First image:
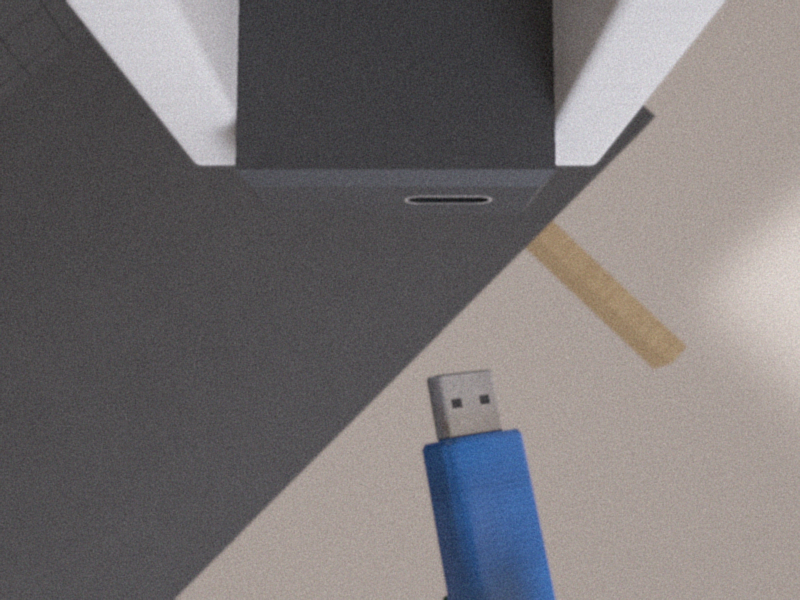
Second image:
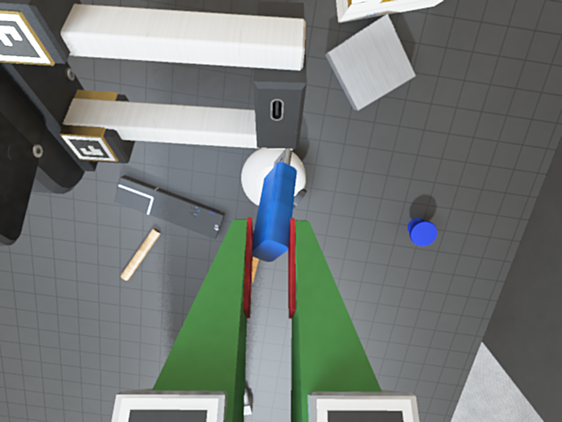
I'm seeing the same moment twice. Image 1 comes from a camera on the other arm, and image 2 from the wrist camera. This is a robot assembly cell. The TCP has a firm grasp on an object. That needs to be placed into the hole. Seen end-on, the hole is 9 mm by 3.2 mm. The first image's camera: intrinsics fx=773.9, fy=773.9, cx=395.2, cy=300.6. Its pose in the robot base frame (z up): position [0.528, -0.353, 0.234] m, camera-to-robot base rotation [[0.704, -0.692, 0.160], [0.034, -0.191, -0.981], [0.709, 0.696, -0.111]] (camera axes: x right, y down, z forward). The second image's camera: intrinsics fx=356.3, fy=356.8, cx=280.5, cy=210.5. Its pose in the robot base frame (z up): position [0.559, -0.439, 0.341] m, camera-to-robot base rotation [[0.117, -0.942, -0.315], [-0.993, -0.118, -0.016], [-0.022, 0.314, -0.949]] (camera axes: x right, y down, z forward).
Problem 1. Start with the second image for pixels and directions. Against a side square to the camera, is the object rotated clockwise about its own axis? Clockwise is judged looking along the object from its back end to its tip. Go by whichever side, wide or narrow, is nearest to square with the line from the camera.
yes
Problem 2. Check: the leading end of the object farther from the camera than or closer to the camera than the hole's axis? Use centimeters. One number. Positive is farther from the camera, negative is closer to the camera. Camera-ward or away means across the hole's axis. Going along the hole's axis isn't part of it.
-0.1
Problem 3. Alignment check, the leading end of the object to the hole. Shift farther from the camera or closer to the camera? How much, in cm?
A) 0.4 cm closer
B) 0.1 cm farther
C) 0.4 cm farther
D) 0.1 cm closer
B
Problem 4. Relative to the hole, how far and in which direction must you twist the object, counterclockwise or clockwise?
Twist it 28° counterclockwise.
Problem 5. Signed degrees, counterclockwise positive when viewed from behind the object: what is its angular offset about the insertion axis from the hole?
-28
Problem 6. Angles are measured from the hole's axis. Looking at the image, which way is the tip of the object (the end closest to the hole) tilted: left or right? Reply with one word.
right
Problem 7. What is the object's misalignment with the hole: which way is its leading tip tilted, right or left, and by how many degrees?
Right, 6 degrees
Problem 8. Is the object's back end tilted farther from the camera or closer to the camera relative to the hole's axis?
closer
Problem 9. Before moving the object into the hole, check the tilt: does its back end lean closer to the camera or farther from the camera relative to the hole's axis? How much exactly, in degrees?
closer, 10°
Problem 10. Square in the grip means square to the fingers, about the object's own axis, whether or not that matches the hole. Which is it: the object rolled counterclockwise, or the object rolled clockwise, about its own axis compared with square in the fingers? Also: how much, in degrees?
clockwise, 28°
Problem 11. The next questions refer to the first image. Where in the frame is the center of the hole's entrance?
(448, 199)
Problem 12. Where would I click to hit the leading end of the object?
(459, 373)
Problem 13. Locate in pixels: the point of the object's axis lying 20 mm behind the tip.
(494, 558)
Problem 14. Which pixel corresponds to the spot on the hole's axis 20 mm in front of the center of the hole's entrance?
(449, 380)
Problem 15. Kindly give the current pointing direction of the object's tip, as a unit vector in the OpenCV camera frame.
[-0.17, -0.96, 0.21]
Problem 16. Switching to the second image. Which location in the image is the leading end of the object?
(282, 157)
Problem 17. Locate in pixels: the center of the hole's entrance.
(276, 110)
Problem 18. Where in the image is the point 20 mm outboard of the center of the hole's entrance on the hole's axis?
(276, 161)
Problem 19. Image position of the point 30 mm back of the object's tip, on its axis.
(270, 242)
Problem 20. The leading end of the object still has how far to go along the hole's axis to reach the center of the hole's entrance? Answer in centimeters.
1.9 cm
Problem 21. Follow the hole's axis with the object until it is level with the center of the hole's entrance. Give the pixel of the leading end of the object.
(283, 107)
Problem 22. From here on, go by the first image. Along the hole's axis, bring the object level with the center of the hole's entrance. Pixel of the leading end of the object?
(457, 203)
